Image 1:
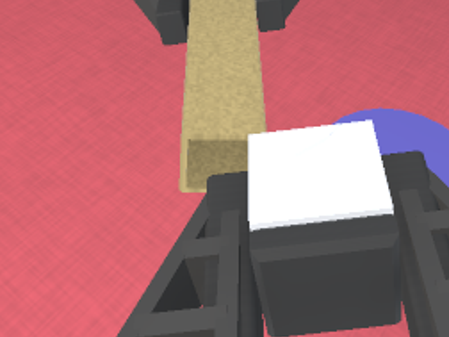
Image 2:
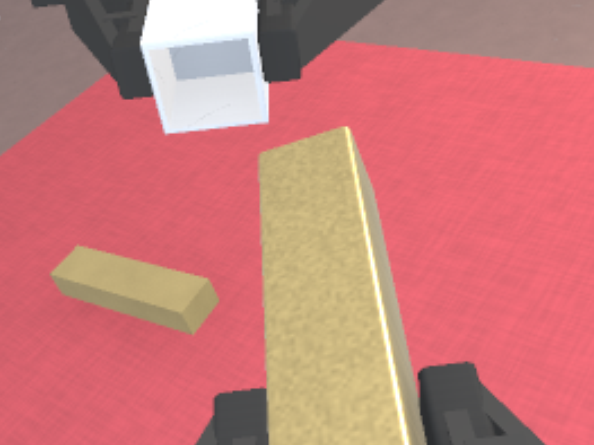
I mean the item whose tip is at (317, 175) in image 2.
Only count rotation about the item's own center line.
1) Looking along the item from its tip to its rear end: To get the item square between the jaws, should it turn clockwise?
no
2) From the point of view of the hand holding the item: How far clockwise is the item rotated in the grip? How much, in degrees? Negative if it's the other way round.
-13
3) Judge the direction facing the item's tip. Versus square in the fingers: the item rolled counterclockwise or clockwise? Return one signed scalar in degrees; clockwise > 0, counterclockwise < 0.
13
